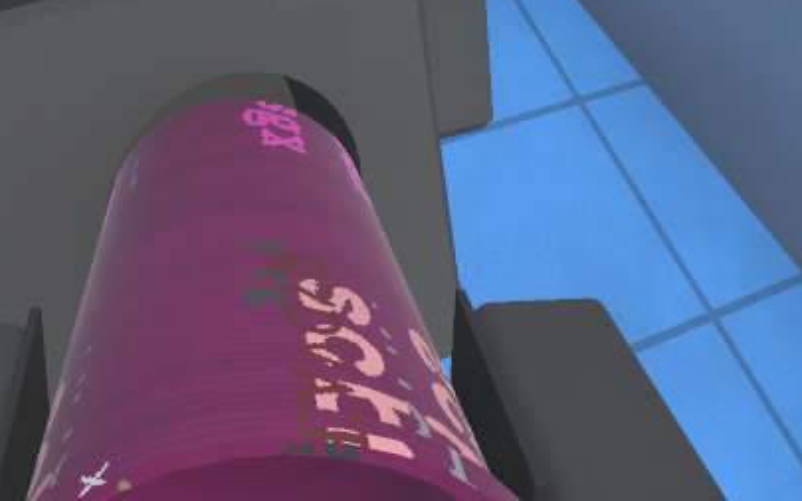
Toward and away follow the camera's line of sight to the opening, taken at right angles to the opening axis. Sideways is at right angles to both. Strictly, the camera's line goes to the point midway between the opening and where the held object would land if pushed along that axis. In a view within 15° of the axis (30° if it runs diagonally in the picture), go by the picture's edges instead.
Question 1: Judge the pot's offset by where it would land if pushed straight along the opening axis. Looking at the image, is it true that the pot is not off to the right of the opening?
Yes
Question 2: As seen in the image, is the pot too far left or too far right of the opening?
Too far left
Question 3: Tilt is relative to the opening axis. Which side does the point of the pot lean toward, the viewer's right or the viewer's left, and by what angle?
The viewer's right, 20°
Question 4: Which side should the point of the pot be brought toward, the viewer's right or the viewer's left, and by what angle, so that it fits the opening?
The viewer's left, 20°
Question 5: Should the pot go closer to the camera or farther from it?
Farther
